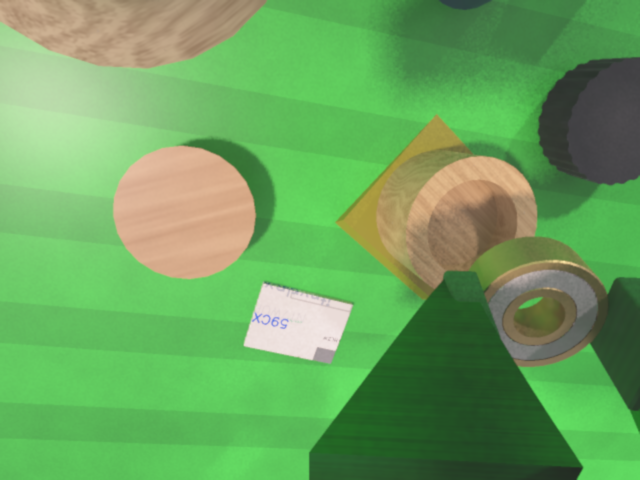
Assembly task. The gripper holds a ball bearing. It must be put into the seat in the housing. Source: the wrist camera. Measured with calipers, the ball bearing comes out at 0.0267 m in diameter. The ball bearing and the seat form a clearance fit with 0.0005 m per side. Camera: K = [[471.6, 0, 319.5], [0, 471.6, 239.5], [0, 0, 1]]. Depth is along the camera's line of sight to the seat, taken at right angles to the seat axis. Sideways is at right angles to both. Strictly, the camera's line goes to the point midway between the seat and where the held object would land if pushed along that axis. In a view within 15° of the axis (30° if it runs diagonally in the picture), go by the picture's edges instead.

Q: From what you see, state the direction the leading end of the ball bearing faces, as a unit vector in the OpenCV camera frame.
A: [0.05, -0.47, 0.88]
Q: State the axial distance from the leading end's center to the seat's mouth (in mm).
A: 30.2
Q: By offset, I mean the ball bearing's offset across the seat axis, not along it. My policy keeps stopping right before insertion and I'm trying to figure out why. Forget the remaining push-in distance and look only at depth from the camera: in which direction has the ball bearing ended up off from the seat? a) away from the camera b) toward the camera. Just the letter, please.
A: b
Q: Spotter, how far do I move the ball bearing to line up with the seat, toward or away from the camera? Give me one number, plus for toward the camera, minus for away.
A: -1.2 mm
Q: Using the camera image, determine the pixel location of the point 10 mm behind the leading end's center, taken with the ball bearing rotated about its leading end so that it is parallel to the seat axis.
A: x=553, y=307
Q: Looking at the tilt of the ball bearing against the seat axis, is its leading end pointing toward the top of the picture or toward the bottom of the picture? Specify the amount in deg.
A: 18 degrees up
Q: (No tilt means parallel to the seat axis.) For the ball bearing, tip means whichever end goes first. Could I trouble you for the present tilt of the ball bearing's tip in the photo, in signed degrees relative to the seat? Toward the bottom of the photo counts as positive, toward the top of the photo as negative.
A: -18°
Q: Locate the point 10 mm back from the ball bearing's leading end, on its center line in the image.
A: x=538, y=317
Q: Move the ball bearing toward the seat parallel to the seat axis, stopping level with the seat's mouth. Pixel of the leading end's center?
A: x=456, y=252
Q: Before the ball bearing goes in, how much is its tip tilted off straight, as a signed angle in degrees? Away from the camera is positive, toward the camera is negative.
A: +8°
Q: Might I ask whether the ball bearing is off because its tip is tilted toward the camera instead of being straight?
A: No
